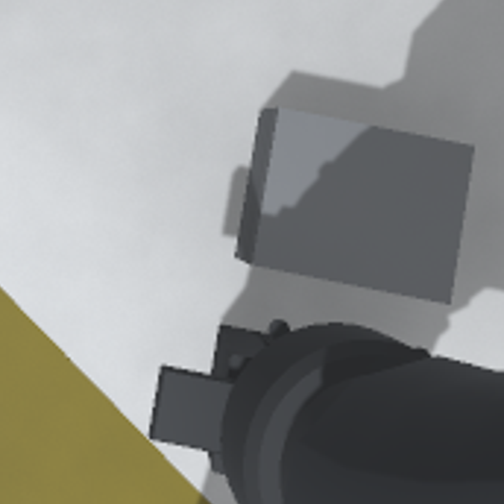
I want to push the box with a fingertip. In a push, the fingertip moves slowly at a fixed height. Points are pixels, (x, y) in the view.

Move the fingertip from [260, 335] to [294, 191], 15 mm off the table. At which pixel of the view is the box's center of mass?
[351, 203]

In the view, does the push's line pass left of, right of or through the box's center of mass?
Left of it

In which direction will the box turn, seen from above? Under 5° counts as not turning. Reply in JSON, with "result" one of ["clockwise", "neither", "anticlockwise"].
{"result": "clockwise"}
